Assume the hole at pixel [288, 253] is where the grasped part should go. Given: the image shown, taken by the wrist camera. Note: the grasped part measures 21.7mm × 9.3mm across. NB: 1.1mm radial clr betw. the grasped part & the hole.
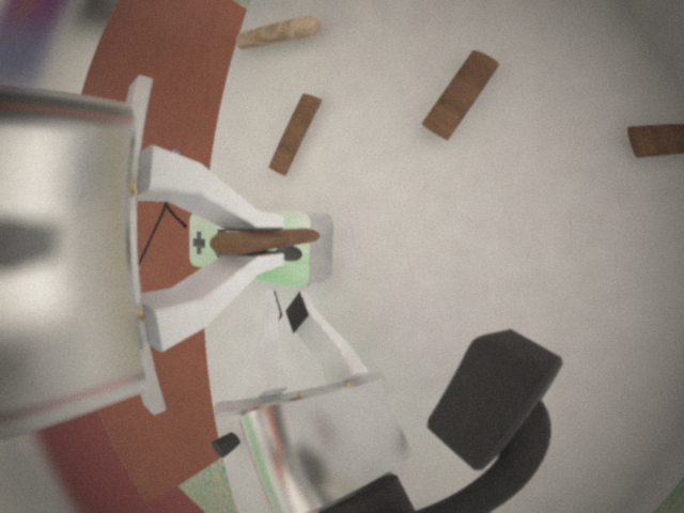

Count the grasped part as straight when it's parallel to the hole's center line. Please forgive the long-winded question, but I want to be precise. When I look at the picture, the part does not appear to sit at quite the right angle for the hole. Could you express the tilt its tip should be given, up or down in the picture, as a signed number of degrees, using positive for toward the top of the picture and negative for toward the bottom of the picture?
-2°
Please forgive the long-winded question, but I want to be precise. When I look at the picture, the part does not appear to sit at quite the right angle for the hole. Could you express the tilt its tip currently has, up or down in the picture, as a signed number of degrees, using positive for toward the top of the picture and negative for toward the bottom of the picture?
+2°
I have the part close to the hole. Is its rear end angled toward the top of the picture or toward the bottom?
Bottom
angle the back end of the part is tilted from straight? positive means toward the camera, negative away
+11°
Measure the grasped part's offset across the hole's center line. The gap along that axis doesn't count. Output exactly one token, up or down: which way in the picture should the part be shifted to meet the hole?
down
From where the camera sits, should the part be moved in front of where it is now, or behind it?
behind
